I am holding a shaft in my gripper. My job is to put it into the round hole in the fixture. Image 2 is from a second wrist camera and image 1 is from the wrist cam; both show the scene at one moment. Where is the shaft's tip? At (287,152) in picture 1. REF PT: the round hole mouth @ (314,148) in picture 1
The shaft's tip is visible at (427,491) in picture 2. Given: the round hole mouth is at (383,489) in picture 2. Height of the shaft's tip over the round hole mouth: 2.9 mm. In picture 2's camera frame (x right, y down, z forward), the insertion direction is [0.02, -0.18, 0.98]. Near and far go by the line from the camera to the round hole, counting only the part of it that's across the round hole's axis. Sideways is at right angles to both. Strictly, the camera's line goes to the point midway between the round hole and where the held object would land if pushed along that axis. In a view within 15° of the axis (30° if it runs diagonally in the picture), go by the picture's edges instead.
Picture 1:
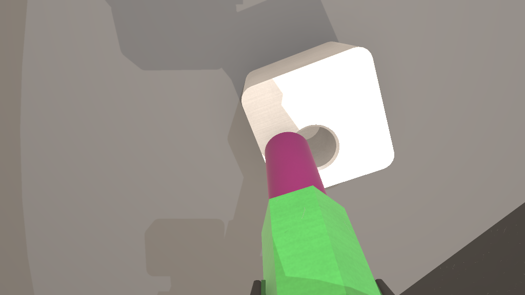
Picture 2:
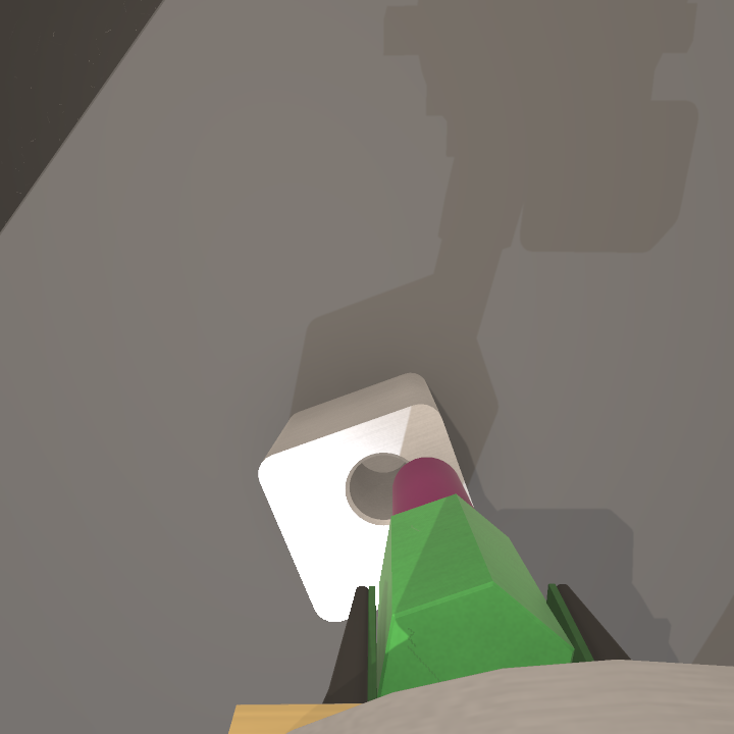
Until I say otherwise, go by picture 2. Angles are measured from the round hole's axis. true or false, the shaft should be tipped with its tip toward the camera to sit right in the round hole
true
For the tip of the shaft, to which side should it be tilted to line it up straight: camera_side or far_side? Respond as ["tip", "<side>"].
["tip", "camera_side"]
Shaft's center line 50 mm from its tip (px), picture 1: (300,213)
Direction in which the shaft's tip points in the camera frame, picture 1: [-0.03, -0.47, 0.88]
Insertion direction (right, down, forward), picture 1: [-0.02, -0.37, 0.93]
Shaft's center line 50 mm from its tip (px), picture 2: (441,552)
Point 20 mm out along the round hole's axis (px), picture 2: (384,515)
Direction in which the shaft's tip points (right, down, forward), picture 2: [0.04, -0.06, 1.00]
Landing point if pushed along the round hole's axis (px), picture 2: (426,487)
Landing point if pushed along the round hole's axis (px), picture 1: (286,150)
